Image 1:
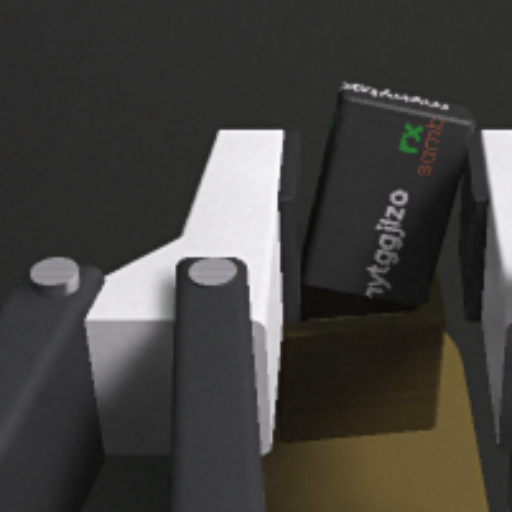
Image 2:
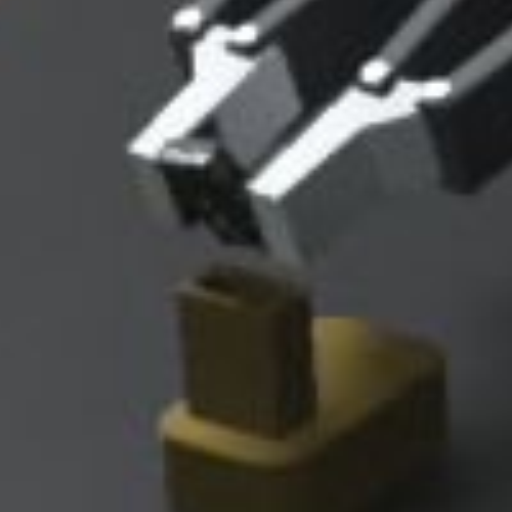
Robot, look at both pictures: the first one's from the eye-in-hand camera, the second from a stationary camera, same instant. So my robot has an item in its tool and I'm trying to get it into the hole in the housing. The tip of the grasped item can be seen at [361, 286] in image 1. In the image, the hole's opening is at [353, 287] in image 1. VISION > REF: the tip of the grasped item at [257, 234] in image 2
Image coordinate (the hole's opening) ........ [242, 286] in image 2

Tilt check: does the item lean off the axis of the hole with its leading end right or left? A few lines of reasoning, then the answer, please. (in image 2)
Leading end at [257, 234]
20 mm back along its center line: [196, 164]
If it were straight, that would be at [250, 136]
The difference has a component of 55.4 px left
At about 5.46 px/mm, that's 55.4 / 5.46 = 10.1 mm
Its tail end leans asin(10.1 / 20) = 30° that way, so its leading end points right
=> right
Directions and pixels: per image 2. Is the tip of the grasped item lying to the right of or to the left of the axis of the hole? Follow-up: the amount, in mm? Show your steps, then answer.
Leading end at [257, 234], hole at [242, 286]
Gap along the axis ≈ 8.2 mm
Pushed straight in, it lands at [260, 274]
Its miss has a component of 18.5 px right
Scale that way ≈ 5.38 px/mm
Offset = 18.5 / 5.38 = 3.4 mm
=> right, 3.4 mm
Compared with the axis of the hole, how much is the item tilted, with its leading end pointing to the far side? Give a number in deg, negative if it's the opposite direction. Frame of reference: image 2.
12
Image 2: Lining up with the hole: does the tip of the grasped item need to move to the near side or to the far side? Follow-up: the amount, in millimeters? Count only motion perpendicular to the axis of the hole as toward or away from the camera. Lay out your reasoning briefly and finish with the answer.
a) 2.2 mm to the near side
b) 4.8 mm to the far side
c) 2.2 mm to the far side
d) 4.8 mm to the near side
Image 2: leading end at [257, 234], hole at [242, 286]
Image 1: leading end at [361, 286], hole at [353, 287]
Let g be the gap along the axis, d the offset away from image 2's camera, and s the offset to the right in image 2
s ≈ 3.4 mm
In image 2 it looks 9.5 mm out along the axis: 0.9 g + 0.43 d = 9.5
In image 1 it looks 0.1 mm out along the axis: 0.58 g - 0.58 d - 0.57 s = 0.1
Solving: g = 8.3 mm, d = 4.8 mm
=> d
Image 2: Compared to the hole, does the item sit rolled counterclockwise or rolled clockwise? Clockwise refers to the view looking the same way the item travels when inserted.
clockwise
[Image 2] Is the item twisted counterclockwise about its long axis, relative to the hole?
no
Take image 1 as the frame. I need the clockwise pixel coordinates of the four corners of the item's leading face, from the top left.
[297, 263], [421, 286], [426, 309], [298, 285]
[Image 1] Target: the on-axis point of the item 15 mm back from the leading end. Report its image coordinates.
[390, 171]
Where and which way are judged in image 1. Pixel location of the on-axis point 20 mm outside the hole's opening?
[352, 186]
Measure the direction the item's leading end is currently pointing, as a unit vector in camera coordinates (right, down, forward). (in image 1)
[-0.23, 0.91, 0.35]
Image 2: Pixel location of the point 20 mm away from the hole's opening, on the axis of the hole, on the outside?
[235, 189]
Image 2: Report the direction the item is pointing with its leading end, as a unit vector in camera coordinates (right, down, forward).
[0.51, 0.67, 0.54]
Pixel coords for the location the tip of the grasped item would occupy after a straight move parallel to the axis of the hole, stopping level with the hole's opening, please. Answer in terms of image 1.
[361, 324]
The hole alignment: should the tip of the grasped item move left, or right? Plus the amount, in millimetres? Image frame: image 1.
left, 0.9 mm
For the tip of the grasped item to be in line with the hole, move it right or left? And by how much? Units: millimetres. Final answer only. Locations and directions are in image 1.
left, 0.9 mm
